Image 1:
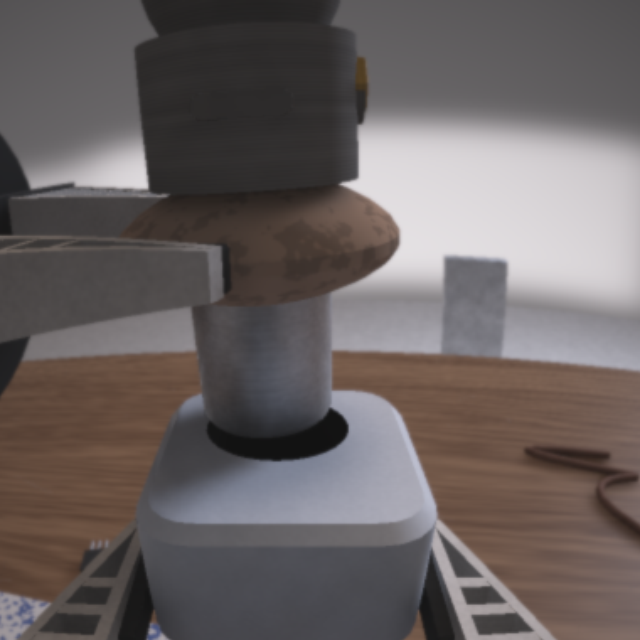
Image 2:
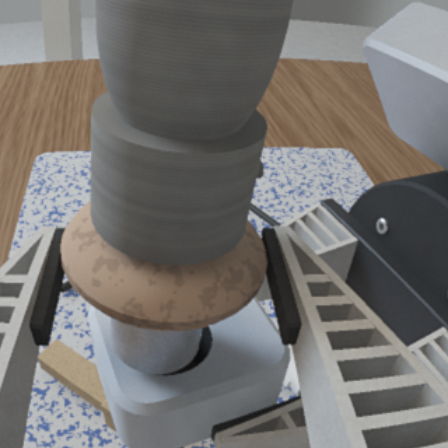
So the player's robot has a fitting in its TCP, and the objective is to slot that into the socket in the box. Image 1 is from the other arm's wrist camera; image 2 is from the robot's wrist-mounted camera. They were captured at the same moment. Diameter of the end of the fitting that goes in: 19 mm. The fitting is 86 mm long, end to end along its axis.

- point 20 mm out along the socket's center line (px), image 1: (276, 291)
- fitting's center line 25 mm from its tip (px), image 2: (164, 251)
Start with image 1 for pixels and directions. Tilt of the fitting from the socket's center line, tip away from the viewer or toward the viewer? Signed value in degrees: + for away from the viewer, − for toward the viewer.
5
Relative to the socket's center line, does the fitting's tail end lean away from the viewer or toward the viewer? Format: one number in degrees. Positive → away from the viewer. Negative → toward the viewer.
-5
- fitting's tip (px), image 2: (154, 340)
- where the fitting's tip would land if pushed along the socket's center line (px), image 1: (268, 416)
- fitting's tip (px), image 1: (268, 405)
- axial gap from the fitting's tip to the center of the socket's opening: 1.8 mm
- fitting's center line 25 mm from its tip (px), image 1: (257, 240)
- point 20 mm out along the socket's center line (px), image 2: (164, 269)
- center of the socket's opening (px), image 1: (277, 425)
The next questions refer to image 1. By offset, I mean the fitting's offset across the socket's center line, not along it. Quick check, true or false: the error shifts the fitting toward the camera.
False
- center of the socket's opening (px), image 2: (165, 337)
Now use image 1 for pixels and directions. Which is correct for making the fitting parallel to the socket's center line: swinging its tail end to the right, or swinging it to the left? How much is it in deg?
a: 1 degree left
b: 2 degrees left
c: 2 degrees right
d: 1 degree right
c
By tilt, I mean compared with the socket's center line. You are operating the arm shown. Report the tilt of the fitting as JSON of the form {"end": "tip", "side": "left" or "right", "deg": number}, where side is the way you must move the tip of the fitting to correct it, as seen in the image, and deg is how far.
{"end": "tip", "side": "left", "deg": 2}
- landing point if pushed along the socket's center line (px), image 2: (154, 345)
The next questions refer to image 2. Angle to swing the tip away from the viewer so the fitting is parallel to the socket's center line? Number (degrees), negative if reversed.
-1
